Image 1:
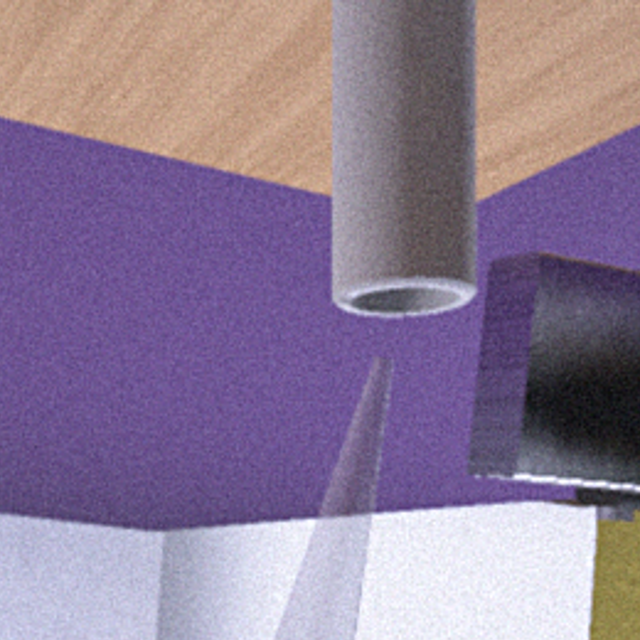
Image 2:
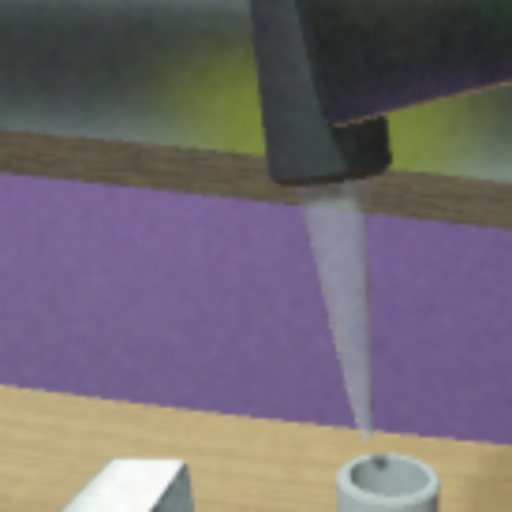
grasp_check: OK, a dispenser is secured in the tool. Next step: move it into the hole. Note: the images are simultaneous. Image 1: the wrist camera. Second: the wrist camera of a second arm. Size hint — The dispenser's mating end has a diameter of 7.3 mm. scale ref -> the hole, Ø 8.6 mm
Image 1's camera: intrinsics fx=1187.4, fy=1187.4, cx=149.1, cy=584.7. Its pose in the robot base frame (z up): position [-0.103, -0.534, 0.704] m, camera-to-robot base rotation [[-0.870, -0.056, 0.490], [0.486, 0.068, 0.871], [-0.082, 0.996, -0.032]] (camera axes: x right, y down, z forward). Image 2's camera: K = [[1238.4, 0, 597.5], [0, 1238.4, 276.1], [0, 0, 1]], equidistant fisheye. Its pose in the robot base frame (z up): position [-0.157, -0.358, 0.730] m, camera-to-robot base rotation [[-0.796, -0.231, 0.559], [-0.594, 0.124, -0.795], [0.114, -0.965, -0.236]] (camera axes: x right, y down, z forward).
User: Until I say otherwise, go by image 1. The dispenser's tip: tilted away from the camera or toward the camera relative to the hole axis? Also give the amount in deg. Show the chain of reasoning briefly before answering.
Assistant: If it were straight, the dispenser would be seen about 79° from end-on
It's seen about 85° from end-on
Its rear end leans 85 - 79 = 6° away from the camera, so its tip points toward the camera
Final answer: toward, 6 deg
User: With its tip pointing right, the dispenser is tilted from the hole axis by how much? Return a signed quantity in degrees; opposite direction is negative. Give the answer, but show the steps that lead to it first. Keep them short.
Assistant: Tip at (384, 359)
20 mm back along its center line: (325, 599)
If it were straight, that would be at (384, 608)
The difference has a component of 59.9 px left
At about 12.45 px/mm, that's 59.9 / 12.45 = 4.8 mm
Its rear end leans asin(4.8 / 20) = 14° that way, so its tip points right
Final answer: +14
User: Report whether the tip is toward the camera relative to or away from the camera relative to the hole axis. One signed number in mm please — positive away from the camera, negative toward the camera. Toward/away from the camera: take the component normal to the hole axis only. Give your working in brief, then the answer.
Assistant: Image 1: tip at (384, 359), hole at (403, 300)
Image 2: tip at (367, 438), hole at (389, 476)
Let g be the gap along the axis, d the offset away from image 1's camera, and s the offset to the right in image 1
s ≈ -1.5 mm
In image 1 it looks 4.5 mm out along the axis: 0.97 g + 0.23 d = 4.5
In image 2 it looks -2.5 mm across the axis (right is positive): -0.88 d + 0.47 s = -2.5
Solving: g = 4.2 mm, d = 2.0 mm
Final answer: +2.0
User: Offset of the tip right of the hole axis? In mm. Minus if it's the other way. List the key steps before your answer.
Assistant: Tip at (384, 359), hole at (403, 300)
Gap along the axis ≈ 4.1 mm
Pushed straight in, it lands at (384, 307)
Its miss has a component of 19.4 px left
Scale that way ≈ 12.87 px/mm
Offset = 19.4 / 12.87 = 1.5 mm
Final answer: -1.5
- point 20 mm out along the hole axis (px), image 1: (403, 555)
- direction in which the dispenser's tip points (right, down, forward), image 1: [0.22, -0.97, -0.14]
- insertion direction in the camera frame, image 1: [0.00, -1.00, 0.00]
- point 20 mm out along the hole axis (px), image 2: (400, 299)
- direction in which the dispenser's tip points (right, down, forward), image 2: [0.10, 0.98, 0.18]
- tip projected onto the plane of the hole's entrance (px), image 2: (365, 473)
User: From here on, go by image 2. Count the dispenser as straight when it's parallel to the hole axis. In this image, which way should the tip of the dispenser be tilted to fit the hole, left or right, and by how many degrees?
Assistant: Left, 11 degrees
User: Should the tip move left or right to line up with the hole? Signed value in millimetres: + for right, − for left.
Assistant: +2.5
